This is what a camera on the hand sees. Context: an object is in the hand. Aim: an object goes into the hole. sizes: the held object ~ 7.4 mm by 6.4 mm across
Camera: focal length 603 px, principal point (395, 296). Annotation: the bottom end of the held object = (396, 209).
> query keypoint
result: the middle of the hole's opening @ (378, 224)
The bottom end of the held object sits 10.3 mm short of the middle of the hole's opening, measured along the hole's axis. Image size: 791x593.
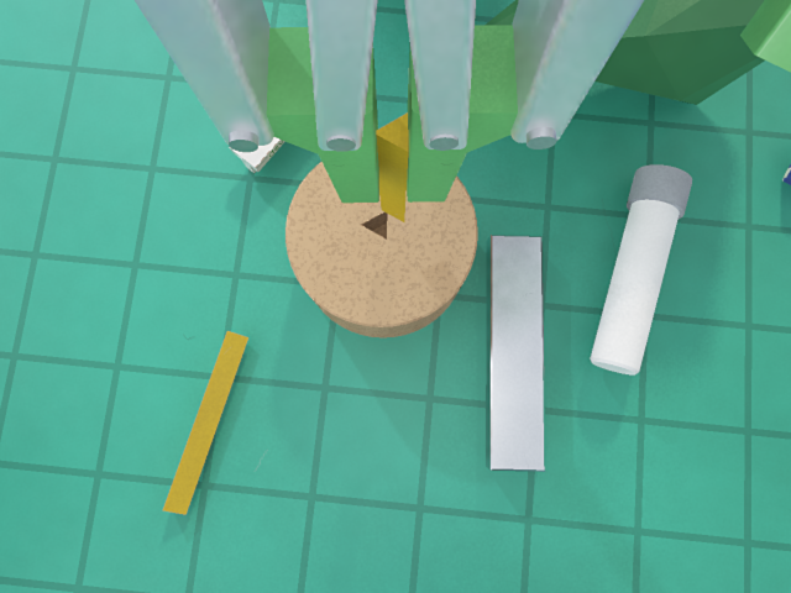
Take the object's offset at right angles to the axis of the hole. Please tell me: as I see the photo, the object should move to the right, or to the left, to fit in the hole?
To the left
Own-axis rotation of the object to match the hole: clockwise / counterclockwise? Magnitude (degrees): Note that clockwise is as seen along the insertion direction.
clockwise, 1°
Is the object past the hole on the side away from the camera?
Yes
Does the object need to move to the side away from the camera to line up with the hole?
No
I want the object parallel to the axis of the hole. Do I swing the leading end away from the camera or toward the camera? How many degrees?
toward, 4°
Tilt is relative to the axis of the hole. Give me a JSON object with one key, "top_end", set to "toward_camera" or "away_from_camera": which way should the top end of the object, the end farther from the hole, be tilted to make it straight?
{"top_end": "away_from_camera"}
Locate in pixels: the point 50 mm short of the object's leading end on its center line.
(396, 148)
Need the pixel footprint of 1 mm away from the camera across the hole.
3.3
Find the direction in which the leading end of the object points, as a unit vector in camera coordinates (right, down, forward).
[0.00, 0.10, 1.00]
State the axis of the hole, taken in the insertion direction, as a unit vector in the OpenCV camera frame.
[0.00, 0.17, 0.99]
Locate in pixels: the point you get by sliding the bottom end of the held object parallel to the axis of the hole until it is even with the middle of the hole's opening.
(396, 220)
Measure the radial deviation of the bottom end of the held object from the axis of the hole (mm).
5.5 mm
